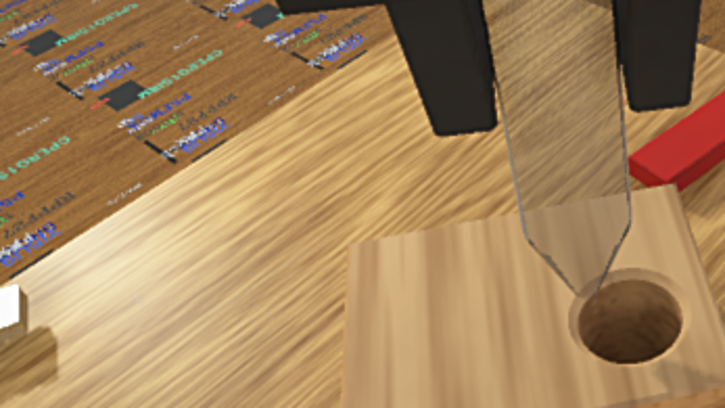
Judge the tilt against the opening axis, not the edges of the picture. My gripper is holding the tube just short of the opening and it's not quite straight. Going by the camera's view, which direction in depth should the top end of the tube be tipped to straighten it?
Toward the camera
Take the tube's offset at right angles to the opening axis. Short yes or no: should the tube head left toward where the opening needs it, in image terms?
No
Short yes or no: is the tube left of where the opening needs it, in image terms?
Yes
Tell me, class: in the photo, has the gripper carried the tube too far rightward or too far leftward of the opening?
It has carried it too far leftward.
